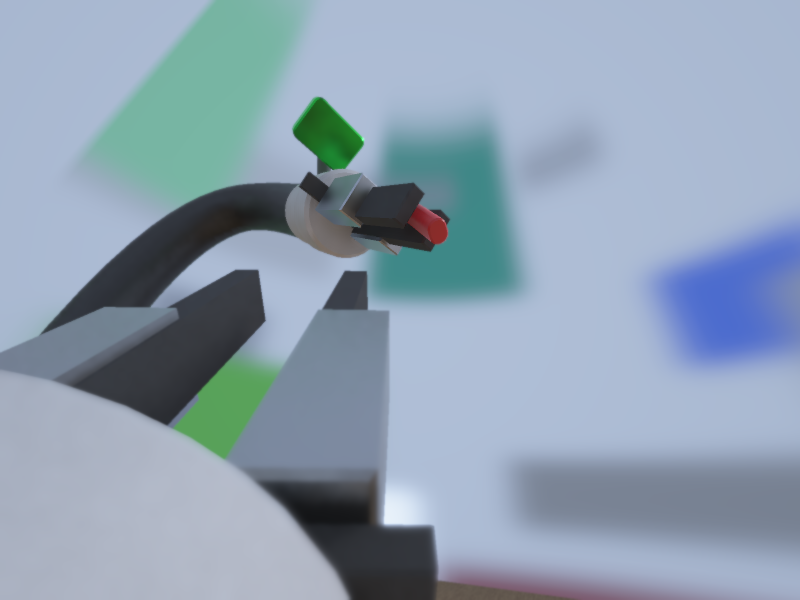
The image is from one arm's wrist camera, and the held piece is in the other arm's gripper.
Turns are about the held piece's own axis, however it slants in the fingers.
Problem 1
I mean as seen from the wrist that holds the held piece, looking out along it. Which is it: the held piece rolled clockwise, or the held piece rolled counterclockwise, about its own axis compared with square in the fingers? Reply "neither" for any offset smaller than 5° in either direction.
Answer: Counterclockwise
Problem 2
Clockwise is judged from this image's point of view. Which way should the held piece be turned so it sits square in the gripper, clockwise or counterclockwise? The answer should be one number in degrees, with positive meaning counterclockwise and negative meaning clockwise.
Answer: 26
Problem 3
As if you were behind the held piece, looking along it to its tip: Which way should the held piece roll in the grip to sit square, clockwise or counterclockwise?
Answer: Clockwise
